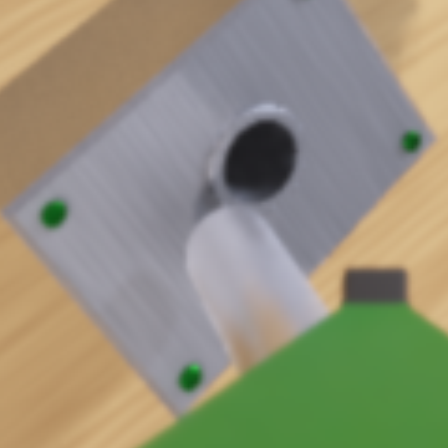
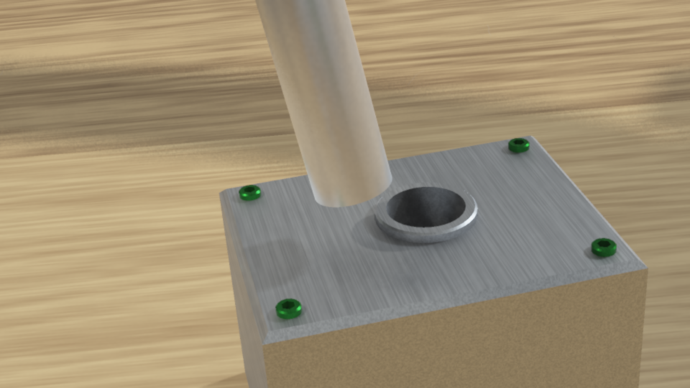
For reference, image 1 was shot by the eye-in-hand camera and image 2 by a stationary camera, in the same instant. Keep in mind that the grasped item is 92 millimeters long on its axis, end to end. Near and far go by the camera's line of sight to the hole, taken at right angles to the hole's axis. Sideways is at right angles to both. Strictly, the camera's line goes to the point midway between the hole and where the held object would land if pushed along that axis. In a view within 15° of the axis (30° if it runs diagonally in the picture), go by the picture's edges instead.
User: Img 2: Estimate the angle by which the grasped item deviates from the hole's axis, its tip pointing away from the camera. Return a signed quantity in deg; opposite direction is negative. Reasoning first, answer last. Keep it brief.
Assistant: If it were straight, the grasped item would be seen about 60° from end-on
It's seen about 65° from end-on
Its back end leans 65 - 60 = 5° away from the camera, so its tip points towards the camera
So: -5

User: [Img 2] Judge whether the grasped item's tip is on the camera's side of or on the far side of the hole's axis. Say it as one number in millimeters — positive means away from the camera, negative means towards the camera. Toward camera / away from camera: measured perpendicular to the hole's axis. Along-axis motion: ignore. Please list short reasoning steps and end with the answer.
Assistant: Img 2: tip at (353, 187), hole at (425, 206)
Img 1: tip at (228, 249), hole at (260, 161)
Let g be the gap along the axis, d the offset away from img 2's camera, and s the offset to the right in img 2
s ≈ -12.6 mm
In img 2 it looks 3.8 mm out along the axis: 0.86 g + 0.51 d + 0.02 s = 3.8
In img 1 it looks 3.0 mm out along the axis: 0.52 g - 0.73 d + 0.45 s = 3.0
Solving: g = 8.3 mm, d = -6.0 mm
So: -6.0

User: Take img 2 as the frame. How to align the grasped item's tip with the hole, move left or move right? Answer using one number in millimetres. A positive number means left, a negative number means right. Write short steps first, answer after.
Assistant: Tip at (353, 187), hole at (425, 206)
Gap along the axis ≈ 8.2 mm
Pushed straight in, it lands at (356, 227)
Its miss has a component of 70.6 px left
Scale that way ≈ 5.59 px/mm
Offset = 70.6 / 5.59 = 12.6 mm
So: -12.6
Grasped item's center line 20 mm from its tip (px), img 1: (260, 302)
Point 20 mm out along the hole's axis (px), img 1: (316, 196)
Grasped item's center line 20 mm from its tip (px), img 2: (323, 81)
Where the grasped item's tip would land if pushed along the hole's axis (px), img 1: (208, 232)
